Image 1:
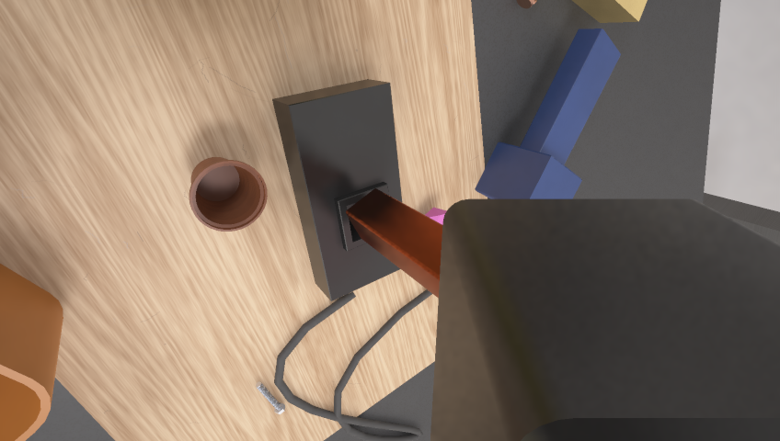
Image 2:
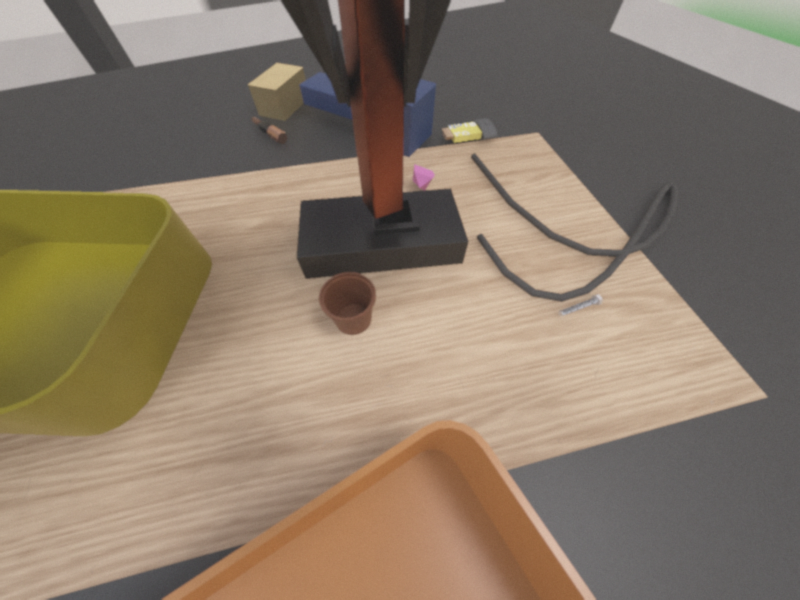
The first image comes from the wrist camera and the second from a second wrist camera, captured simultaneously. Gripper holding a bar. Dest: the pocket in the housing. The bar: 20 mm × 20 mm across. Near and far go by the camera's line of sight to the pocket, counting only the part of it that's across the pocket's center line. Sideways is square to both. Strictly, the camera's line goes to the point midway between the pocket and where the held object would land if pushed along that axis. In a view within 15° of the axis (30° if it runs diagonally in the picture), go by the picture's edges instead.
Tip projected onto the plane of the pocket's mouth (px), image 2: [383, 217]
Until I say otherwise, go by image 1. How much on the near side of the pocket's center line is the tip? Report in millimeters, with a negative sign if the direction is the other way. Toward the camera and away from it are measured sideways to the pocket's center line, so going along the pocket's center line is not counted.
8.7
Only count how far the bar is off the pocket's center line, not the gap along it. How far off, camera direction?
8.7 mm too close to the camera.
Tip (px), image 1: [369, 214]
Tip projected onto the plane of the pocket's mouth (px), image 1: [358, 207]
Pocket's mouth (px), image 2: [394, 212]
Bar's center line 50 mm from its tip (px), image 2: [377, 123]
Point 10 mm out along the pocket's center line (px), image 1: [377, 224]
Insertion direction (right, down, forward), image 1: [-0.54, -0.34, 0.77]
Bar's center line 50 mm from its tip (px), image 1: [430, 254]
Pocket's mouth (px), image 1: [367, 217]
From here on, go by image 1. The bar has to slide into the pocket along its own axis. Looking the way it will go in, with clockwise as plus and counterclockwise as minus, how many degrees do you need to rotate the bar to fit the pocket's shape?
+19.6°
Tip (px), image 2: [382, 204]
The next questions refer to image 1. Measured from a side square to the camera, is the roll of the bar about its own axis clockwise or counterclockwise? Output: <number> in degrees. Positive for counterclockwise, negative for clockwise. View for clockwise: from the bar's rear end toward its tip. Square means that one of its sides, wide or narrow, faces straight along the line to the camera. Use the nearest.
-22.4
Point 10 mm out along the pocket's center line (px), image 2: [394, 199]
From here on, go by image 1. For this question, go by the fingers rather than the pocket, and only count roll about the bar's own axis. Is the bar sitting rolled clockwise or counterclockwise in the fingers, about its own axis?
Counterclockwise
